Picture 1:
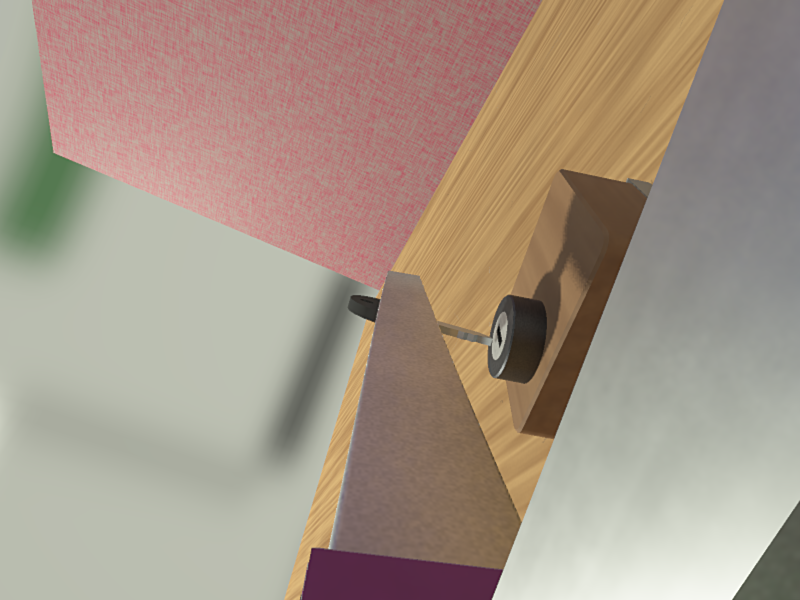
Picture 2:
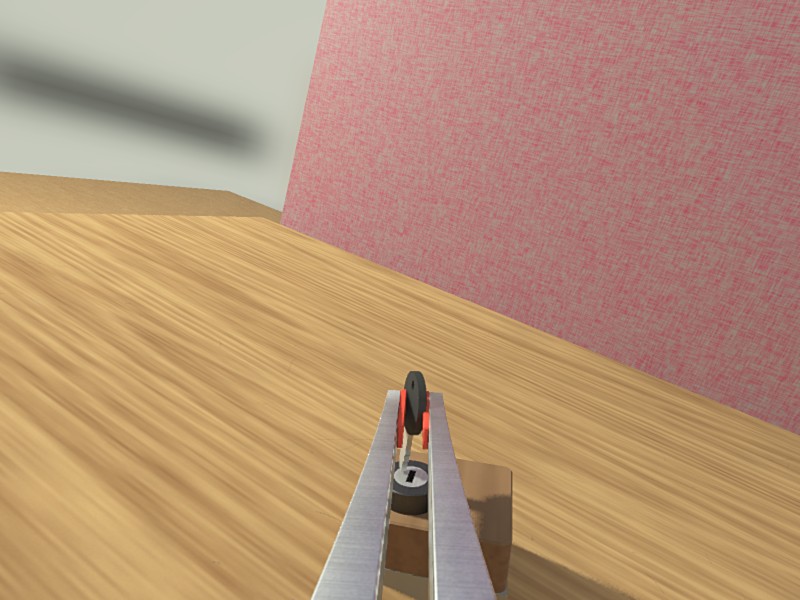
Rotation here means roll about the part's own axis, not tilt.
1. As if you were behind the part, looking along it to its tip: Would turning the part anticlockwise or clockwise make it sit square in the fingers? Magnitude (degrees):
14° clockwise
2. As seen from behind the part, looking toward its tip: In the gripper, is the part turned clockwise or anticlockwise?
anticlockwise
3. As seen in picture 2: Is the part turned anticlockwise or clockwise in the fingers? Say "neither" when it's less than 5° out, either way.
anticlockwise
